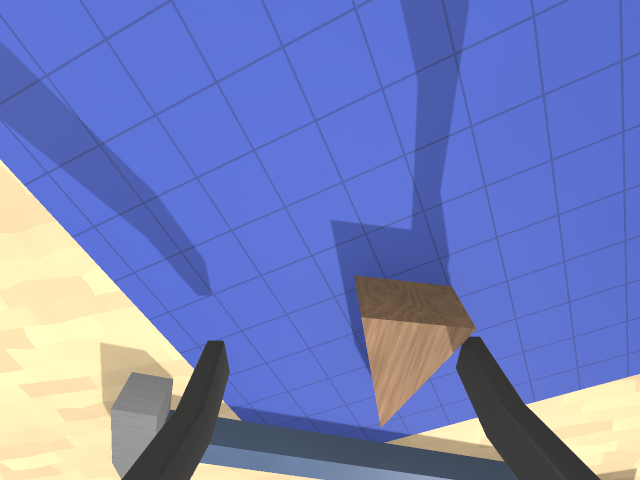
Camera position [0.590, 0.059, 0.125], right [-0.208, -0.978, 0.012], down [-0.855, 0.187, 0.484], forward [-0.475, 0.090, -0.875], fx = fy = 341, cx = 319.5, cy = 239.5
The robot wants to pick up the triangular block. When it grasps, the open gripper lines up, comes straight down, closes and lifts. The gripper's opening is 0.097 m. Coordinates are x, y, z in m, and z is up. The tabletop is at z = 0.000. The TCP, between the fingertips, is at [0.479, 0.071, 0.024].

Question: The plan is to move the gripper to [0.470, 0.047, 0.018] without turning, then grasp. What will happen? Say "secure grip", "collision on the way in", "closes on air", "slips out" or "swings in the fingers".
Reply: secure grip
